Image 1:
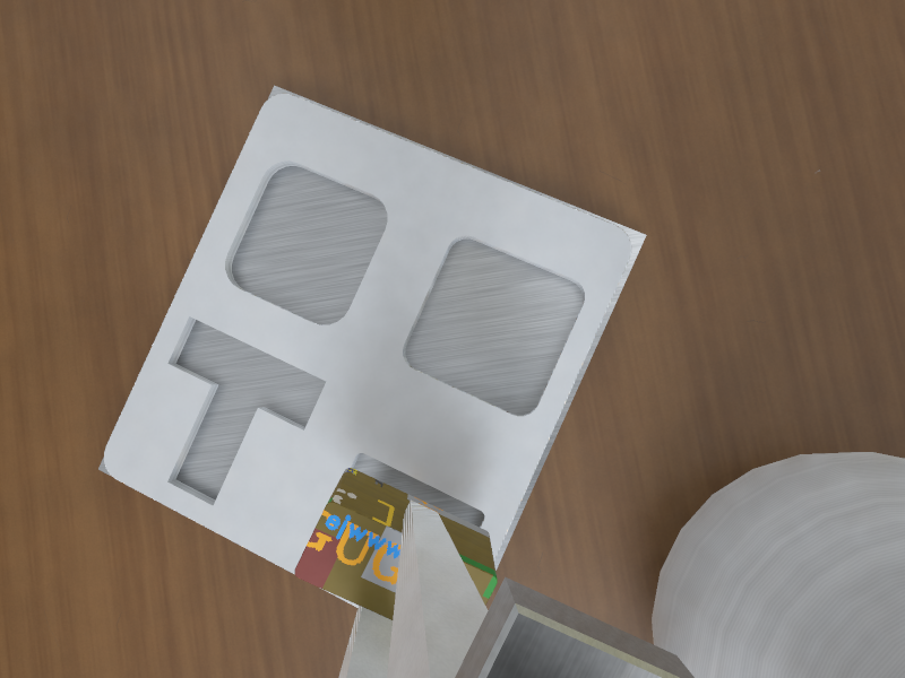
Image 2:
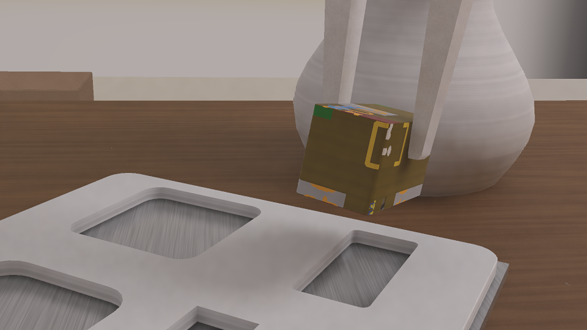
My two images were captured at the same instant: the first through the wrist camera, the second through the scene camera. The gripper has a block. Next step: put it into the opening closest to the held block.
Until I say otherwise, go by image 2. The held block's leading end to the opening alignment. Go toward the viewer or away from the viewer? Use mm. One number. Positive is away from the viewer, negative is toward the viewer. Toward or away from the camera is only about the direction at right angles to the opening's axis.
-3.5

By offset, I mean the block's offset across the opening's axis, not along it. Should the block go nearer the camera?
Yes

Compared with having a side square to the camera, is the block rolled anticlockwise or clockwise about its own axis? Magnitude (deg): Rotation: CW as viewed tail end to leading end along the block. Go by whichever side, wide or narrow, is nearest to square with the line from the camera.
19° clockwise

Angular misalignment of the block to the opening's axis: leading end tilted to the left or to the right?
left

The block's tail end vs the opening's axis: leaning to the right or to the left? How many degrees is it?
9° right

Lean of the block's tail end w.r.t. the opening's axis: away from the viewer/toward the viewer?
away

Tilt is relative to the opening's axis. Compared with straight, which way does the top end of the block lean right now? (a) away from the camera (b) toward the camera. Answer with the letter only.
a

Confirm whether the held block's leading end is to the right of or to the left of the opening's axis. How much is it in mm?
0.6 mm left

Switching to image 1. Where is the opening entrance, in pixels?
[407, 512]

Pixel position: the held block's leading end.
[403, 531]

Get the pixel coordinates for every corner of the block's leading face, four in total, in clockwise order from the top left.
[347, 465], [491, 532], [458, 595], [315, 530]

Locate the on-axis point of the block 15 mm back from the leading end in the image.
[400, 553]

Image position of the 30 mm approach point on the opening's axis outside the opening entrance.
[389, 536]

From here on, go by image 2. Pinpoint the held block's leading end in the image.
[362, 193]

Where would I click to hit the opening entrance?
[359, 264]

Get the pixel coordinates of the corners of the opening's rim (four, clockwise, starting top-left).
[289, 288], [353, 228], [420, 243], [367, 309]

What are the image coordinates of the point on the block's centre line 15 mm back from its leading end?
[372, 150]

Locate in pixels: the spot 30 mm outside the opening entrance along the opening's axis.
[365, 181]

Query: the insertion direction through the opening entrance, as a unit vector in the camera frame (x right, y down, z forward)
[-0.03, 0.95, 0.31]

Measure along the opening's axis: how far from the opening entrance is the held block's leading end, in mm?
24.4 mm

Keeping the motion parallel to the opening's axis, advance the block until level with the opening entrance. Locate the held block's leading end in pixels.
[358, 259]

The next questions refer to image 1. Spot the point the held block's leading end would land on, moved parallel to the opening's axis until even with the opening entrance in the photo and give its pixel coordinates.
[416, 512]

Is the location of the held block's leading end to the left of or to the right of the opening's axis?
right

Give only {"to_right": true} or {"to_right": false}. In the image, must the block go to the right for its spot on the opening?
{"to_right": false}
